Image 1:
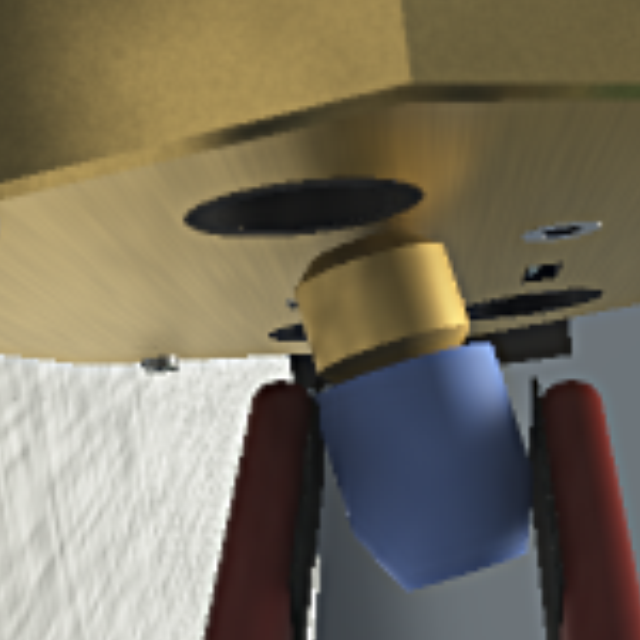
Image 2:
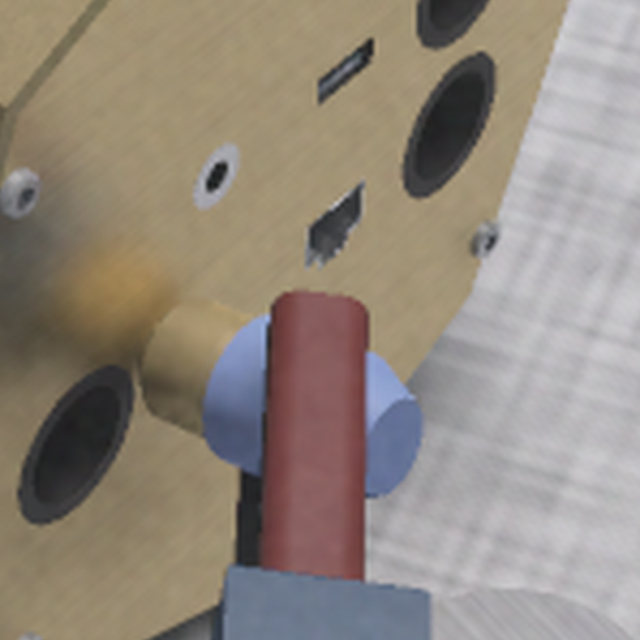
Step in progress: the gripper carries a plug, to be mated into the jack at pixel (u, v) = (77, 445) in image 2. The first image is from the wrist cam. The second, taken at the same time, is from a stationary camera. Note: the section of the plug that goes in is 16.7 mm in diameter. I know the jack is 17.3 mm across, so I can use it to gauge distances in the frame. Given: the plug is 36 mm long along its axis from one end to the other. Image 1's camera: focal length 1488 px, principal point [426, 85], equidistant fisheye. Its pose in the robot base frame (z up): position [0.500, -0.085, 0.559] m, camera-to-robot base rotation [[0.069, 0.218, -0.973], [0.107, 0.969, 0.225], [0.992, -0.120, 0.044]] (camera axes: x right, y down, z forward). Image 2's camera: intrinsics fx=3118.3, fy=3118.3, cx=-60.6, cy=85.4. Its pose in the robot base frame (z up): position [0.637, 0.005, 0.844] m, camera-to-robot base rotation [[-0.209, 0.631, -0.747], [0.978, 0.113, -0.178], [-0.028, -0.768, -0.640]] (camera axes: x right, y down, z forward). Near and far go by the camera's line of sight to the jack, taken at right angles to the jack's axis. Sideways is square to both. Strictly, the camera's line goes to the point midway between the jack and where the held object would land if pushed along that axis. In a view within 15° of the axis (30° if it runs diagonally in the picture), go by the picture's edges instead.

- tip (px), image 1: [362, 249]
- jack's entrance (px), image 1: [304, 209]
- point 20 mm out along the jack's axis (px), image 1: [328, 417]
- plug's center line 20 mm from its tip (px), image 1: [419, 427]
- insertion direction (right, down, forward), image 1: [-0.13, -0.95, 0.29]
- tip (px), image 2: [168, 352]
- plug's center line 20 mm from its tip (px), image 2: [289, 404]
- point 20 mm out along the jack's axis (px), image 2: [199, 521]
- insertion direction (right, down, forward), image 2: [-0.74, -0.41, 0.53]
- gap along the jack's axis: 1.2 mm
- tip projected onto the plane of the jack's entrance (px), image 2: [160, 348]
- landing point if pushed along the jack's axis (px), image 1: [360, 238]

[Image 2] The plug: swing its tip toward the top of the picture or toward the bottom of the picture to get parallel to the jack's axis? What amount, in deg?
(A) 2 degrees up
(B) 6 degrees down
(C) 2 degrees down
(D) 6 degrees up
D

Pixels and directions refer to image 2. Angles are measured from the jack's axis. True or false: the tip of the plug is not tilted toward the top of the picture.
True

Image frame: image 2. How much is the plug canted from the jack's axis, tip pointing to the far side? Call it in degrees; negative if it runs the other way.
9

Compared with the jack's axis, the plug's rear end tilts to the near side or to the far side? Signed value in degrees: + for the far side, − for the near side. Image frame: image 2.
-9

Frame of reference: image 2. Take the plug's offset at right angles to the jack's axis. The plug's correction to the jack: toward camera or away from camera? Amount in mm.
Toward camera, 6.4 mm.
